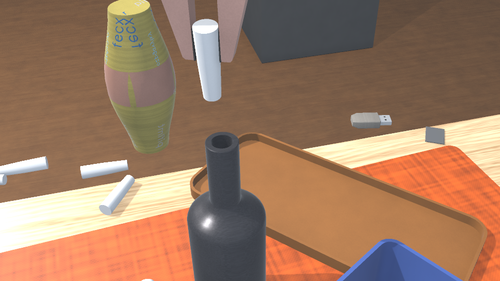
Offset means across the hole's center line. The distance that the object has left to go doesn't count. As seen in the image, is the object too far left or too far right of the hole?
Too far left
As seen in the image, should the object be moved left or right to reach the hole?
Right
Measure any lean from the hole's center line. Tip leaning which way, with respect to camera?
Away from the camera.
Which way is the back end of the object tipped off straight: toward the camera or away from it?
The back end is tipped toward the camera.
